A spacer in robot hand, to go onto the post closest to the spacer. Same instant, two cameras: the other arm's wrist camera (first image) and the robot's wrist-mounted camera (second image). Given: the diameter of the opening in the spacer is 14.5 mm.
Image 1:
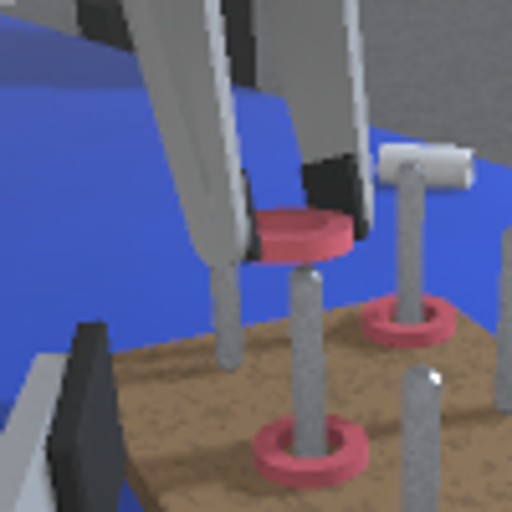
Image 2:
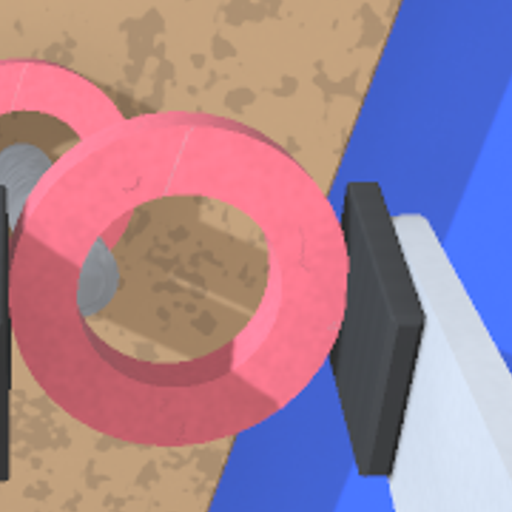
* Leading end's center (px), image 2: [171, 272]
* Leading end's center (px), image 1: [289, 246]
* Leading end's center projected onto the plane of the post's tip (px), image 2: [153, 248]
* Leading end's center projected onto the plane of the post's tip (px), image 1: [290, 280]
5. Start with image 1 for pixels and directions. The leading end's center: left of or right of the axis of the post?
Left
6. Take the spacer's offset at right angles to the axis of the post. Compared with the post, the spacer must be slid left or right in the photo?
Right
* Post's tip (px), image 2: [80, 282]
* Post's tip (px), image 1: [304, 268]
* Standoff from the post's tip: 6.7 mm
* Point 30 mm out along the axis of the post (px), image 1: [299, 113]
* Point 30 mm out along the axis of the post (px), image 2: [158, 427]
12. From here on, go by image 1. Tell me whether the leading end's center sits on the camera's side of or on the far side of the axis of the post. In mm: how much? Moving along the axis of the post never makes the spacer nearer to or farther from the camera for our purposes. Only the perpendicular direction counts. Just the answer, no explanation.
5.6 mm to the camera's side
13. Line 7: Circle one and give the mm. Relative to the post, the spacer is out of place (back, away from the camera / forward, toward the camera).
Forward, toward the camera, 5.6 mm
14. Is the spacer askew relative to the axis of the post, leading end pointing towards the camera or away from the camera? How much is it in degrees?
6.0° towards
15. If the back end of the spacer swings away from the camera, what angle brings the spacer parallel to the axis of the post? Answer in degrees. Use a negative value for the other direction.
-6.0
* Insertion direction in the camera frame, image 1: [0.01, 0.86, 0.51]
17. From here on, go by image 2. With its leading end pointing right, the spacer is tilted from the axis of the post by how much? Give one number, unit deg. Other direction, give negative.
4.0
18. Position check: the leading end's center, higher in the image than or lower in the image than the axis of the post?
Higher
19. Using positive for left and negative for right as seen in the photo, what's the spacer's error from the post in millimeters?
-5.7 mm
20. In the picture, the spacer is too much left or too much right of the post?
Too much right
